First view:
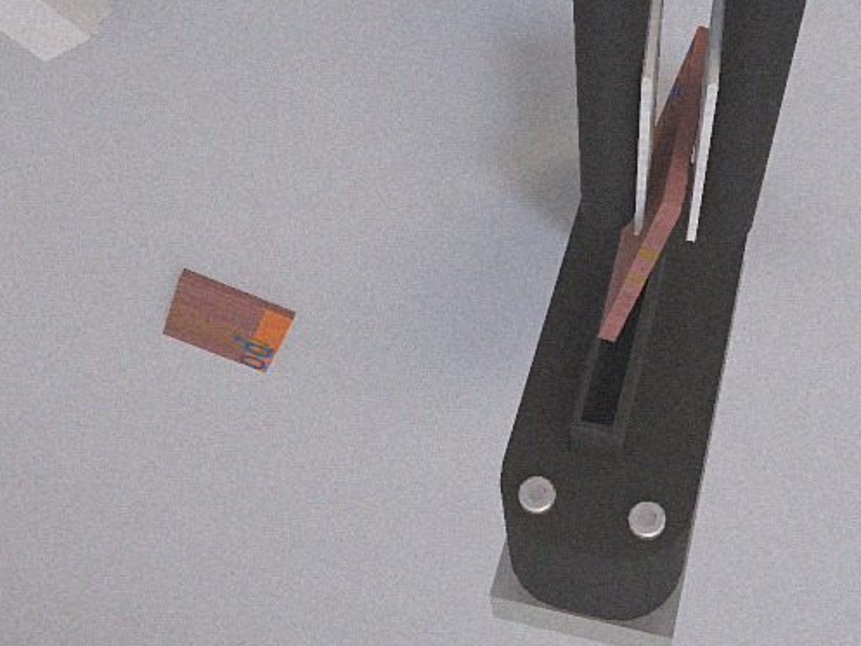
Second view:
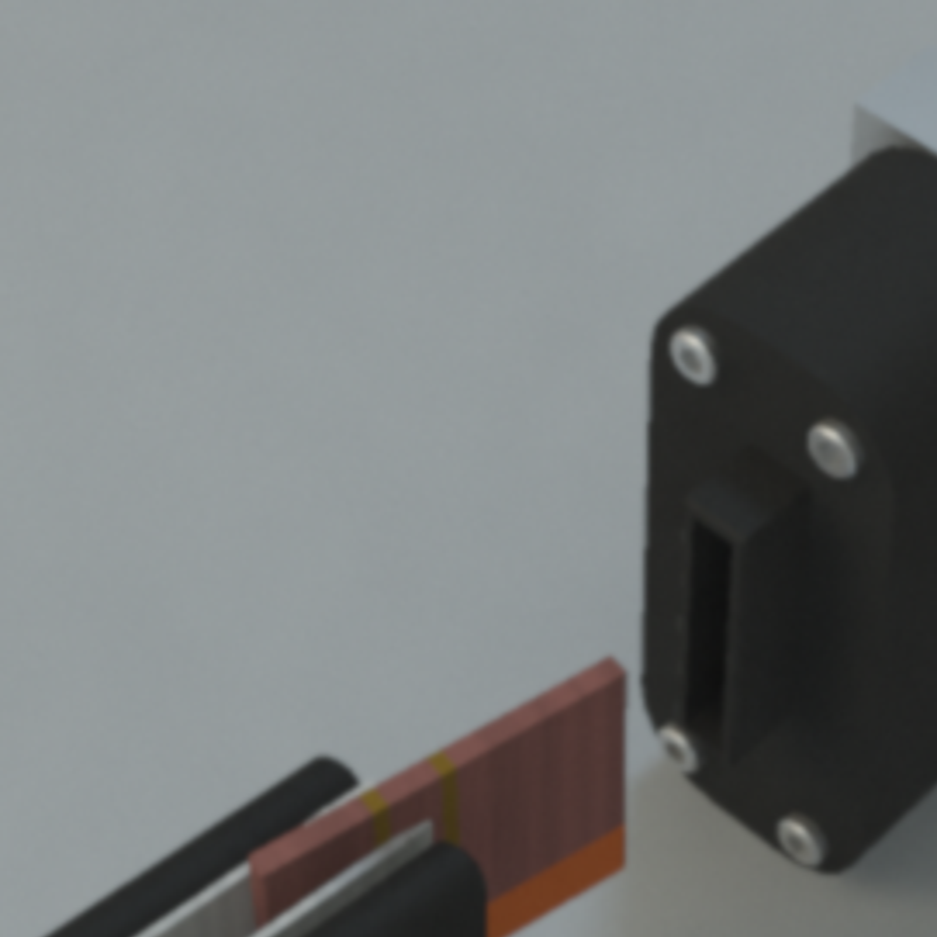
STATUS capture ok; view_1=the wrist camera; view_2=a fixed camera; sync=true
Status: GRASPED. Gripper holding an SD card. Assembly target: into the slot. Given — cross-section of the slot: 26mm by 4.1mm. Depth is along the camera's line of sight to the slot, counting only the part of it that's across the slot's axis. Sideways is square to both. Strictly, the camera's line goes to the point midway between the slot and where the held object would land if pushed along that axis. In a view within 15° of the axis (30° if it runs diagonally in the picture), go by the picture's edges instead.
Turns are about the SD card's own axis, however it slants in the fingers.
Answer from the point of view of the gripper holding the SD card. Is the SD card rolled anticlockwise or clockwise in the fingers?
Clockwise
